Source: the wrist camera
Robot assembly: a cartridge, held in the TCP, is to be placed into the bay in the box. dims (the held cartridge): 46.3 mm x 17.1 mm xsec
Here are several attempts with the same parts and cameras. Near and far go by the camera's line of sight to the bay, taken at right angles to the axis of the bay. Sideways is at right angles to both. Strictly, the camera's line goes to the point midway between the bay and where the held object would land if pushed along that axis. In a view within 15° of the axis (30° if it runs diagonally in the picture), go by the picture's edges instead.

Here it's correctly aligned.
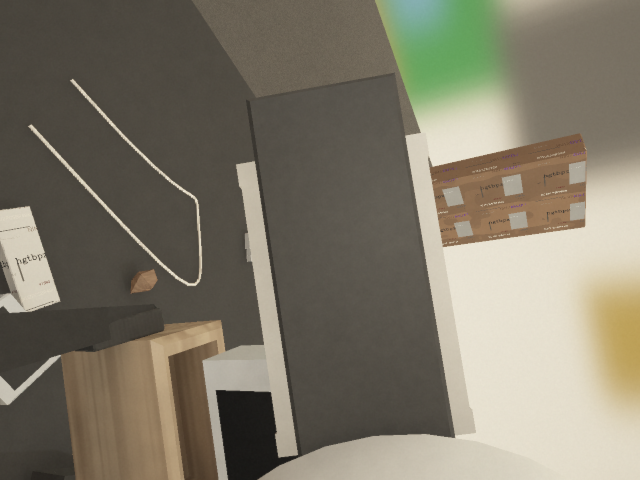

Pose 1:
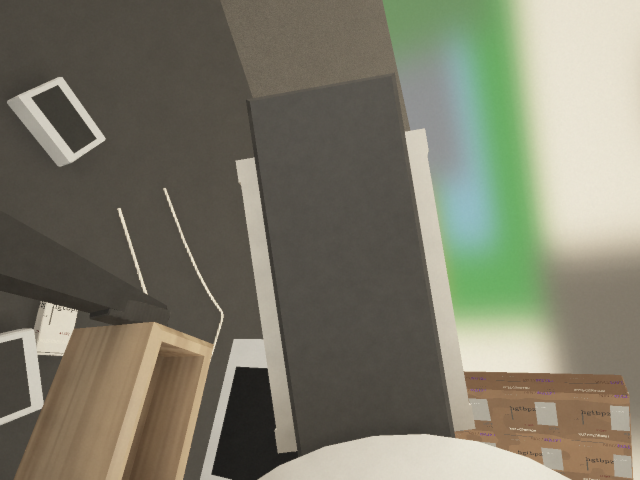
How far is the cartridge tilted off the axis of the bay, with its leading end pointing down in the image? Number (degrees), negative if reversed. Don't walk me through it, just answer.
-2

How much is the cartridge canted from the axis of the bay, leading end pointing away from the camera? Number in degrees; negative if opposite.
0

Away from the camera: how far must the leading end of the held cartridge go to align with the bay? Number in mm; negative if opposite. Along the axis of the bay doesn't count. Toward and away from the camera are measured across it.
-2.9

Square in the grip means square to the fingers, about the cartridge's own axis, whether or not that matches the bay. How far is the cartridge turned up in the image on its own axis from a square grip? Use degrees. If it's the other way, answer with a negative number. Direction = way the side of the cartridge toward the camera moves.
29

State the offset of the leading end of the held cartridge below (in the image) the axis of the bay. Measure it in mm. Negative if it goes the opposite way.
-2.9
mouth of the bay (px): [164, 423]
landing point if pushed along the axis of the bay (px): [173, 414]

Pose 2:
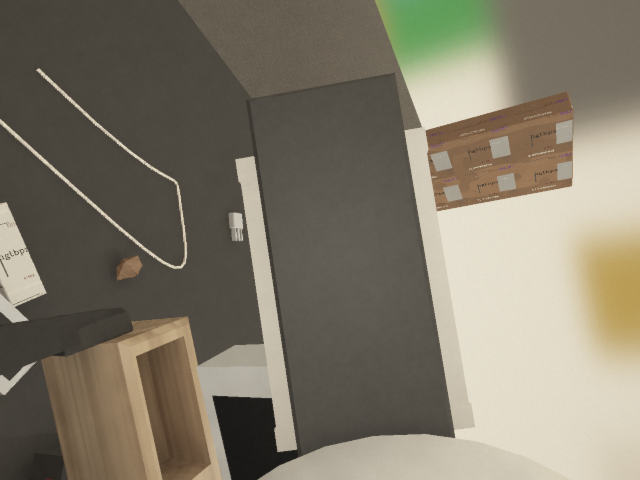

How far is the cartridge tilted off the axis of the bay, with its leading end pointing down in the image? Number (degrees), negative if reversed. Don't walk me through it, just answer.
0

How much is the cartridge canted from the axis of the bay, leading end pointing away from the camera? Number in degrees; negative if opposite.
0

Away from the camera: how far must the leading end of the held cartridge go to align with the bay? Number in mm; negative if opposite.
3.7

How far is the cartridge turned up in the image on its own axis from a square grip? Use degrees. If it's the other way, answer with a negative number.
-7

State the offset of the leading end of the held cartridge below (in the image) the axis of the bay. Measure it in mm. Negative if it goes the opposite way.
2.6
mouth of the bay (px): [175, 413]
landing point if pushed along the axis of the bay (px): [166, 420]

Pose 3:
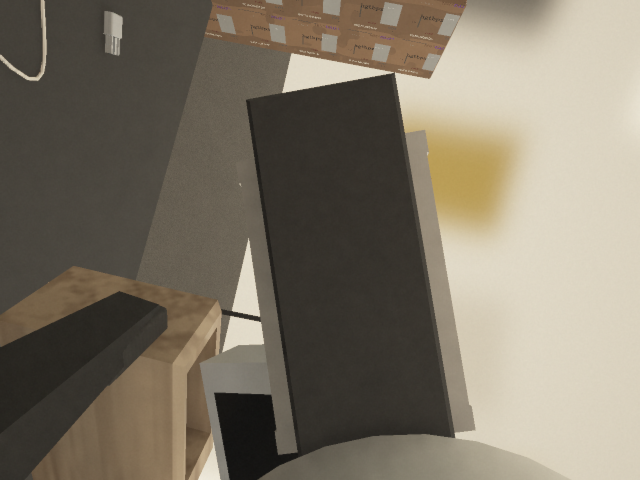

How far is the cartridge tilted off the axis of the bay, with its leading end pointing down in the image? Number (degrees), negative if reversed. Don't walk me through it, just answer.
7

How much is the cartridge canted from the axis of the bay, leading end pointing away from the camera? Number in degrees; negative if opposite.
32

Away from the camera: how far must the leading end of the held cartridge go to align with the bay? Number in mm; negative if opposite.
2.3

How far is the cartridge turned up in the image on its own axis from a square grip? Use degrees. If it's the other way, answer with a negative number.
-3

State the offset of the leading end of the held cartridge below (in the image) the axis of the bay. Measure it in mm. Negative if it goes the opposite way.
3.1
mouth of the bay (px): [200, 407]
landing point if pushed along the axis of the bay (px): [195, 417]

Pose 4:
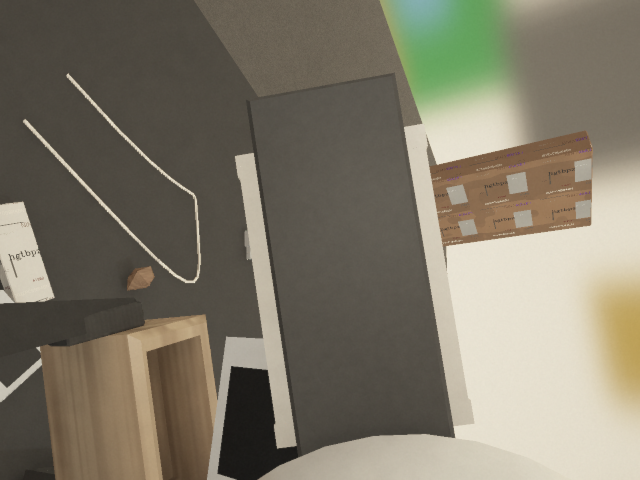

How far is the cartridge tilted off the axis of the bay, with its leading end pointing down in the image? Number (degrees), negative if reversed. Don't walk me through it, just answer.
-4

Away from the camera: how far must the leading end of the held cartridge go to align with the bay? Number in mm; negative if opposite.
-7.9

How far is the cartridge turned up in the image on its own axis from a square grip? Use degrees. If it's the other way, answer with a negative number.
18

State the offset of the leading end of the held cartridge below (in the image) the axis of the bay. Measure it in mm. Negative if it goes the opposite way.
-3.9
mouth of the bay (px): [185, 423]
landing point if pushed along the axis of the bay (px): [206, 411]

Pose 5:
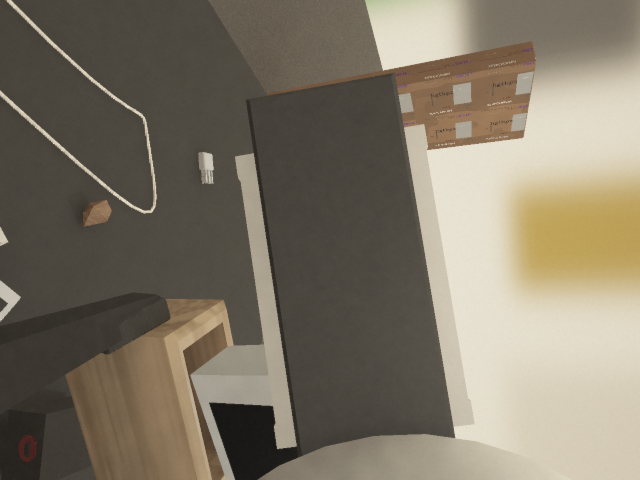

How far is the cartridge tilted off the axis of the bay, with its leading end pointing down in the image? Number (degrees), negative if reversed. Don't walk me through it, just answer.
3

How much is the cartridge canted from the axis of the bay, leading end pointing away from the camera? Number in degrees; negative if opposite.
9

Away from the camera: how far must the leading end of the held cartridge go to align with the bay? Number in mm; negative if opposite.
6.5

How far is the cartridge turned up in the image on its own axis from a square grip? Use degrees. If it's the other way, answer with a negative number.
-13

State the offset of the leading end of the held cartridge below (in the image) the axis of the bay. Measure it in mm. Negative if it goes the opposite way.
6.6
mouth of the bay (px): [218, 402]
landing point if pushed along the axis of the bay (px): [202, 422]
